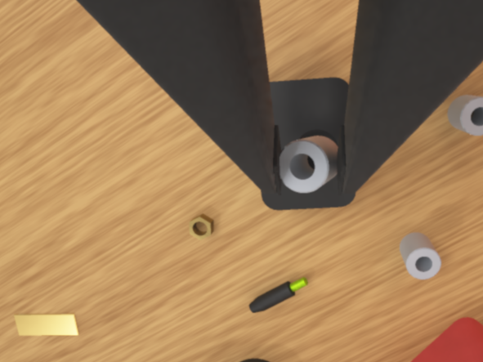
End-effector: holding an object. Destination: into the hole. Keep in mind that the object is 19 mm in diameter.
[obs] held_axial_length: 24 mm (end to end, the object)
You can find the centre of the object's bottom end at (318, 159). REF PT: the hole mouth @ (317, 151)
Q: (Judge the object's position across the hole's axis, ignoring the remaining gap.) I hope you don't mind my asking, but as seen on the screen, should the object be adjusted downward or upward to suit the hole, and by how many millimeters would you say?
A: Downward, 4.0 mm

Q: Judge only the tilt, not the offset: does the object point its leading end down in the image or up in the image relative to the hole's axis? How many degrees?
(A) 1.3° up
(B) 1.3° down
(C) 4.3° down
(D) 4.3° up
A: C

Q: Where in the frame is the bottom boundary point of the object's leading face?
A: (317, 182)

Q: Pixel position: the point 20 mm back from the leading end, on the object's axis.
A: (305, 165)

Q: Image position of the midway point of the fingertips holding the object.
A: (309, 176)

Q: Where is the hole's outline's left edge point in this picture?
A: (298, 151)

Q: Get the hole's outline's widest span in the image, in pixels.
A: 38 px

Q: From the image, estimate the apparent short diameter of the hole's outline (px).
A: 37 px

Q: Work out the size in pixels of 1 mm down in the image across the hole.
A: 2.0

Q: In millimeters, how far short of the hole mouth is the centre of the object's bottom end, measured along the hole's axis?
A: Can't tell exactly when looking along the axis: about 29 to 51 mm. A side view would settle it.

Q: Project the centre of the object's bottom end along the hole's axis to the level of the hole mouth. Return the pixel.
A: (320, 143)
